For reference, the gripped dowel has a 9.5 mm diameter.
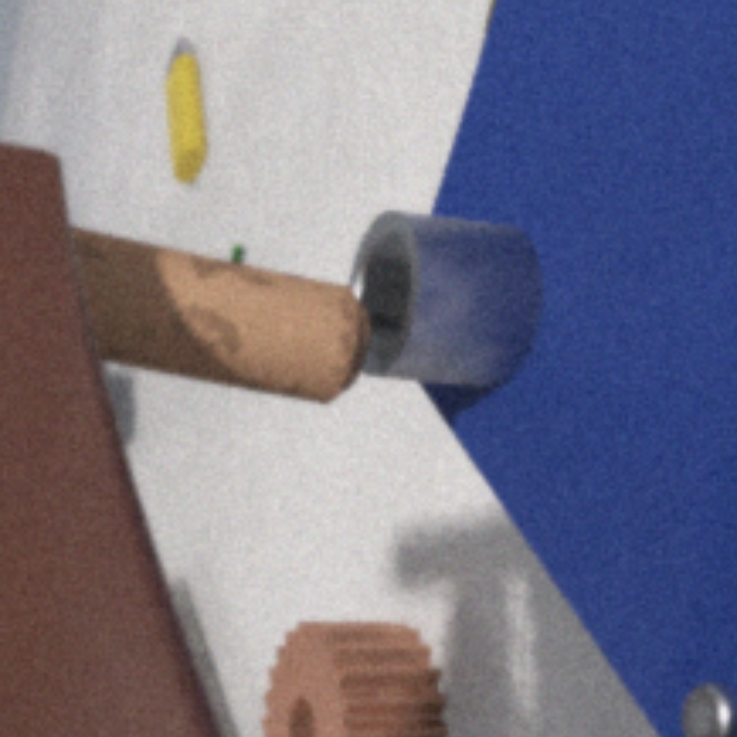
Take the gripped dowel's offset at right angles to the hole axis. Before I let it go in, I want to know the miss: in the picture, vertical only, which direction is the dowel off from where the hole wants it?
Down
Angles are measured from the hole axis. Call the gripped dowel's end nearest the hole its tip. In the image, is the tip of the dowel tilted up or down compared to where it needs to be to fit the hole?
down
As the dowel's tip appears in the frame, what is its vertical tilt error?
Tip tilted down
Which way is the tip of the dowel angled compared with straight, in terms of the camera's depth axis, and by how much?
Toward the camera, 5°
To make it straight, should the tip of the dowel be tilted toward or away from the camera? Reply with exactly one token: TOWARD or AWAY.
AWAY
